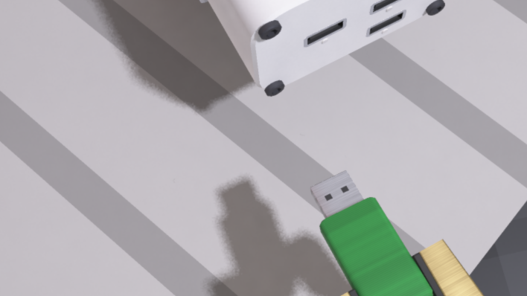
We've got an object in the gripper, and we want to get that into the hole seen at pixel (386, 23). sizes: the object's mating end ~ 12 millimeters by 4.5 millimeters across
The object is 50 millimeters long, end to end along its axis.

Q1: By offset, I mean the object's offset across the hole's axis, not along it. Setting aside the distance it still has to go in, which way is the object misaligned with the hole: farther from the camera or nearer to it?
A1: Nearer
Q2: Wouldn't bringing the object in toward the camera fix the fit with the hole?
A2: No
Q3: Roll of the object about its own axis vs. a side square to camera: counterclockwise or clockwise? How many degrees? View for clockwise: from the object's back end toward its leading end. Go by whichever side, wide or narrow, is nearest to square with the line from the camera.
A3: 9.7° clockwise
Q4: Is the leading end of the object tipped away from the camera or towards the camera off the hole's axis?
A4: away
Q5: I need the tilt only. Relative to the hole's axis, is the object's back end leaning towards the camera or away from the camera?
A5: towards
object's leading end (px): (328, 182)
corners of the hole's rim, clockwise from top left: (370, 28), (403, 11), (401, 18), (369, 35)
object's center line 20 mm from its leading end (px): (360, 236)
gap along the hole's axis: 37.7 mm
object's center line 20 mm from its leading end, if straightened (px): (362, 240)
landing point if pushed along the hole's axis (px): (268, 78)
